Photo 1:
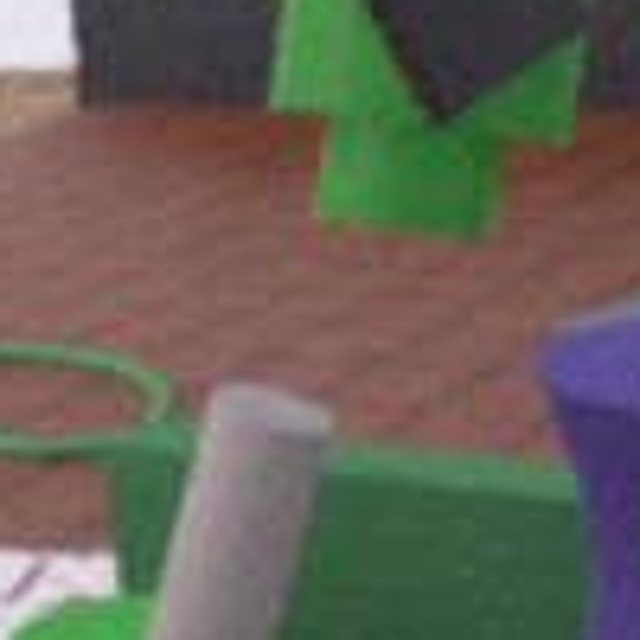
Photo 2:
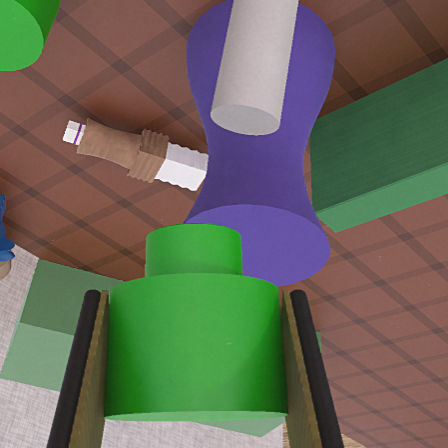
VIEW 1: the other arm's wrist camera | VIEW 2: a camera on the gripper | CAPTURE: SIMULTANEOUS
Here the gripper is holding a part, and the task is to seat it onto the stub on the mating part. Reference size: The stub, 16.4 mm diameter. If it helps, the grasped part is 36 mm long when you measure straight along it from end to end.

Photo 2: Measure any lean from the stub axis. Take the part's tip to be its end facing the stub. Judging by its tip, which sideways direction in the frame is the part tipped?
Left
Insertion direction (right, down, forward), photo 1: [-0.23, 0.90, 0.38]
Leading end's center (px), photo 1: (400,229)
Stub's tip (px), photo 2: (244,120)
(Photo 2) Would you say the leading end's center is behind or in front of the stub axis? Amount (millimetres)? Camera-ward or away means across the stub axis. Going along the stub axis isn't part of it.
Behind, 7 mm
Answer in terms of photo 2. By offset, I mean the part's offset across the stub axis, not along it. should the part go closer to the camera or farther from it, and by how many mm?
closer to the camera, 7 mm
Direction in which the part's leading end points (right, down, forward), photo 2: [-0.02, -0.87, 0.50]
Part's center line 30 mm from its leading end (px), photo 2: (195,382)
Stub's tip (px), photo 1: (275,407)
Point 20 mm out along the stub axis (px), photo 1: (316,261)
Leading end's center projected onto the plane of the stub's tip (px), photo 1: (339,434)
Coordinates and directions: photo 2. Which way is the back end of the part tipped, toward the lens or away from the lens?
Toward the lens
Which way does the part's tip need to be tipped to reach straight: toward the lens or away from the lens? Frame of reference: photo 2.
Toward the lens, by 3.9°.
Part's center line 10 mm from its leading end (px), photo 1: (413,147)
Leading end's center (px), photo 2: (193,237)
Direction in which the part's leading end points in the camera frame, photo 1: [-0.13, 0.97, 0.20]
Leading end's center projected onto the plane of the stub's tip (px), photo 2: (215,127)
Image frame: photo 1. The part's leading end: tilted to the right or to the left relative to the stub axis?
Right
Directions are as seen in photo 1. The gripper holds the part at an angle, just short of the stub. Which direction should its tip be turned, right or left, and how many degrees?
Left, 7.5 degrees
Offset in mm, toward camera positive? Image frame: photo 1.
4 mm
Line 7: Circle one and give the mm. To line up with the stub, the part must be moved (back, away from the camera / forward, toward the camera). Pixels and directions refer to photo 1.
Back, away from the camera, 4 mm
